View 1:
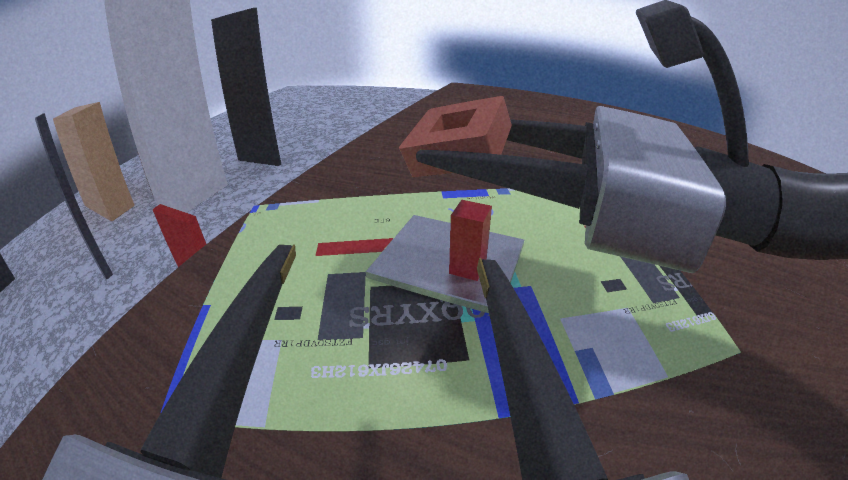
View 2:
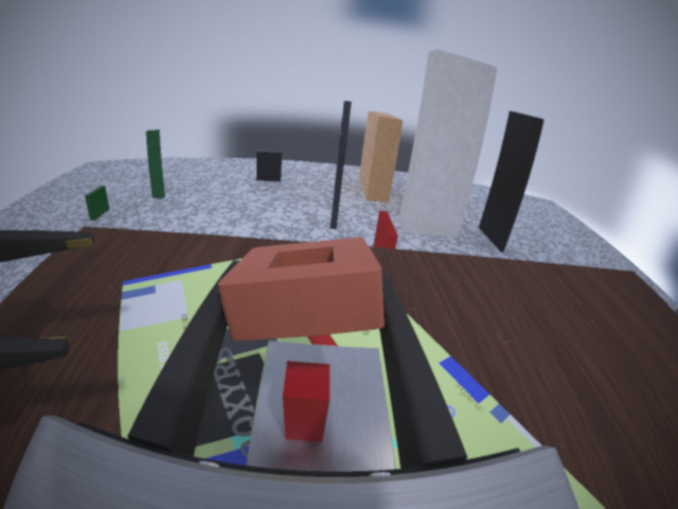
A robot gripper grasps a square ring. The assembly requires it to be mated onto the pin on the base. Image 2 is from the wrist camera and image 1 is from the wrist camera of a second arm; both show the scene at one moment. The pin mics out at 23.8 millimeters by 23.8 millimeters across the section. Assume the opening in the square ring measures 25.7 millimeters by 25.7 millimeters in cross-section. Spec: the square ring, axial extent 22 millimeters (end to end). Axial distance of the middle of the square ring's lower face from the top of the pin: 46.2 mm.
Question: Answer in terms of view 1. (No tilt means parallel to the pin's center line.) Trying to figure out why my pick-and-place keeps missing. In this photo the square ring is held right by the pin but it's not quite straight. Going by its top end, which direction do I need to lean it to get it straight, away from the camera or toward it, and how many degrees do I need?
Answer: Away from the camera, 6°
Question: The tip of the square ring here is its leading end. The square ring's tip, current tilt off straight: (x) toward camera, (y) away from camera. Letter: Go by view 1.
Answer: y
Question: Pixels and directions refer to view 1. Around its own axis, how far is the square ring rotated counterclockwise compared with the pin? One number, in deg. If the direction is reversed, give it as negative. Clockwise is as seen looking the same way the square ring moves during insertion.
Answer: +1
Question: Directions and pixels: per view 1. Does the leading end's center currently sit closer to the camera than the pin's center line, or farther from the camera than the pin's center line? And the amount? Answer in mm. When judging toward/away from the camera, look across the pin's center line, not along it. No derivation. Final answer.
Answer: 0.8 mm farther
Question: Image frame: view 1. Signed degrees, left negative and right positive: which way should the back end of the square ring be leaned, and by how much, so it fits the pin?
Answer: +19°
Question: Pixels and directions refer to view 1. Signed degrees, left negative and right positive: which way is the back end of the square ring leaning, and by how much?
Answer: -19°
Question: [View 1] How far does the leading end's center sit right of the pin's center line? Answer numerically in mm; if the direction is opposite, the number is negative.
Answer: -7.5
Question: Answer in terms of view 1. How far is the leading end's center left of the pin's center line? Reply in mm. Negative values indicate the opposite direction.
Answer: +7.5
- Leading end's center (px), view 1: (463, 149)
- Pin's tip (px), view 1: (471, 210)
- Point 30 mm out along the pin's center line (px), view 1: (474, 172)
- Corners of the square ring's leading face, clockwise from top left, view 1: (439, 134), (512, 124), (496, 169), (410, 178)
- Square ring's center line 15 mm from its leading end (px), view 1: (456, 129)
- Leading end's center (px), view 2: (309, 304)
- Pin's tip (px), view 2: (307, 379)
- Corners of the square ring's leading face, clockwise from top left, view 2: (259, 287), (365, 277), (385, 328), (229, 341)
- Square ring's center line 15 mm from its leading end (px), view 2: (304, 272)
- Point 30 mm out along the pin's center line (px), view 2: (309, 342)
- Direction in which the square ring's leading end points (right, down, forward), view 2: [0.09, 0.96, 0.25]
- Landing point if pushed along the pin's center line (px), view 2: (305, 368)
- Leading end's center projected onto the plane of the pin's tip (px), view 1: (461, 209)
